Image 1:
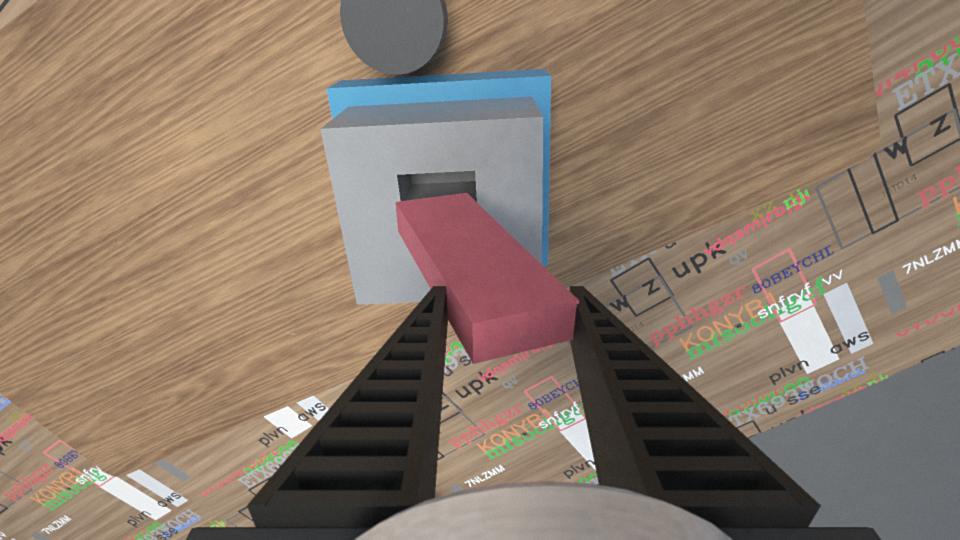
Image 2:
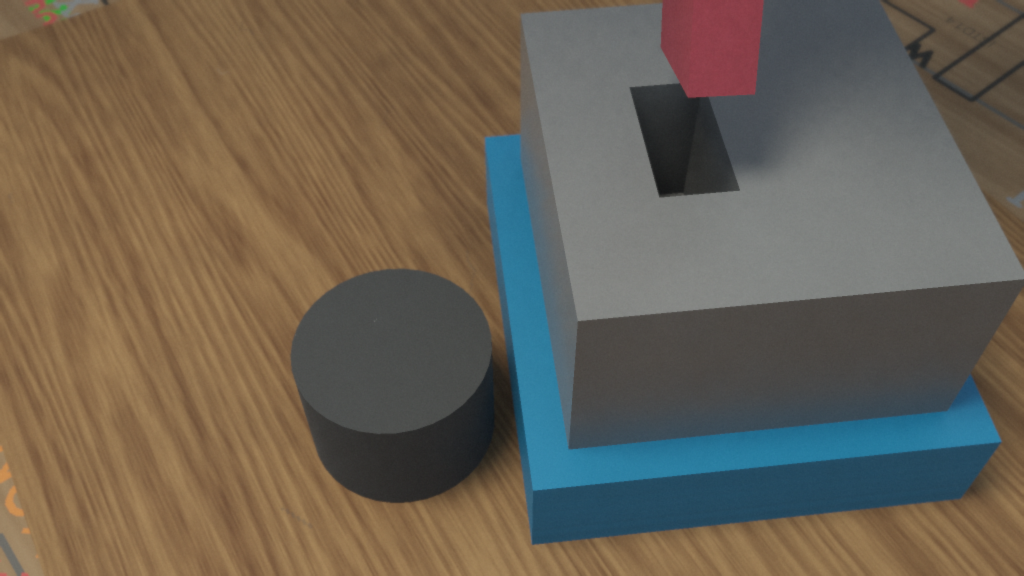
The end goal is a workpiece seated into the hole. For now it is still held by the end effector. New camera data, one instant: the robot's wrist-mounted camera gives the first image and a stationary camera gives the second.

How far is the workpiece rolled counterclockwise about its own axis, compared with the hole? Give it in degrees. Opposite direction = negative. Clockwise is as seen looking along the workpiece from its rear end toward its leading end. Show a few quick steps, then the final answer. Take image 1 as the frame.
Across its leading end, its midline runs from [396, 216] to [467, 207]
Matched to the hole, that would run from [396, 218] to [467, 205]
So it's rolled about 3° clockwise
=> -3

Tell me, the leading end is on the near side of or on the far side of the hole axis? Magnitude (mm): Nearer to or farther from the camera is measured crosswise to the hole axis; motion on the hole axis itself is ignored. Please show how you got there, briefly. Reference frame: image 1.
Image 1: leading end at [432, 211], hole at [437, 191]
Image 2: leading end at [704, 69], hole at [682, 136]
Let g be the gap along the axis, d the offset away from image 1's camera, and s the offset to the right in image 1
s ≈ -0.1 mm
In image 1 it looks 7.8 mm out along the axis: 0.35 g + 0.94 d = 7.8
In image 2 it looks 12.4 mm out along the axis: 0.73 g + 0.01 d + 0.68 s = 12.4
Solving: g = 17.1 mm, d = 1.9 mm
=> 1.9 mm to the far side

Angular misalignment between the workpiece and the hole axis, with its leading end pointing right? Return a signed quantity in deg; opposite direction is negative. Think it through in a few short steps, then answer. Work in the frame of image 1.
Leading end at [432, 211]
50 mm back along its center line: [480, 273]
If it were straight, that would be at [417, 279]
The difference has a component of 60.5 px right
At about 3.52 px/mm, that's 60.5 / 3.52 = 17.2 mm
Its rear end leans asin(17.2 / 50) = 20° that way, so its leading end points left
=> -20

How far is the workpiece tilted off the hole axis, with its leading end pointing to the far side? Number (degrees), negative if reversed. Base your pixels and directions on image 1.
6
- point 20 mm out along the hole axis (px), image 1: [433, 210]
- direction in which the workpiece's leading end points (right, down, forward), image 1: [-0.35, -0.45, 0.82]
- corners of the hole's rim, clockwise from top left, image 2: [629, 87], [703, 81], [740, 190], [659, 197]
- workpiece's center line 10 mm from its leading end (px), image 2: [708, 14]
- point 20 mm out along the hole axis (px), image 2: [695, 54]
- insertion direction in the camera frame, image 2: [0.01, 0.62, 0.79]
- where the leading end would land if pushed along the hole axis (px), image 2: [692, 138]
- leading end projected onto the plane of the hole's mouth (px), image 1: [436, 195]
